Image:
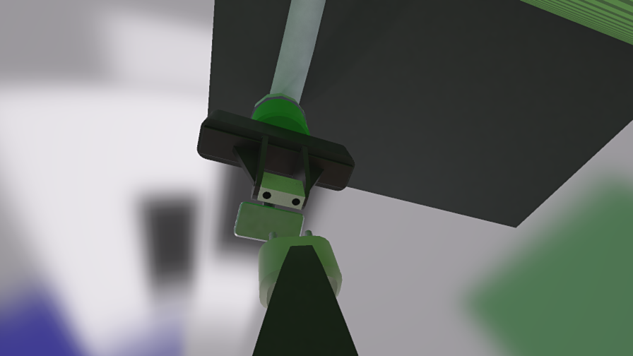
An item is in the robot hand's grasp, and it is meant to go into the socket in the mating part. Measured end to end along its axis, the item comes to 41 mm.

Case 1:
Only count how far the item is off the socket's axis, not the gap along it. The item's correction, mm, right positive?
-4 mm
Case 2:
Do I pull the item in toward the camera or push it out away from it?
Pull it in toward the camera, 4 mm.
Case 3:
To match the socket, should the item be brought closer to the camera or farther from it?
Closer
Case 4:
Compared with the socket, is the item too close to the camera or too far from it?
Too far
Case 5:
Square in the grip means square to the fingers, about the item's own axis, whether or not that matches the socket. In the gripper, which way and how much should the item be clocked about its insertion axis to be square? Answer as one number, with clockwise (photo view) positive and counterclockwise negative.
-5.5°
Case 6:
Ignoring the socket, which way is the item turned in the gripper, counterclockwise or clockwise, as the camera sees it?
It's turned clockwise in the gripper.
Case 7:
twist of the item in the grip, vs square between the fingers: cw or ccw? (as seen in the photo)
cw
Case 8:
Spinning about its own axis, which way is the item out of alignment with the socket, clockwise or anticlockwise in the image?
It's out anticlockwise.
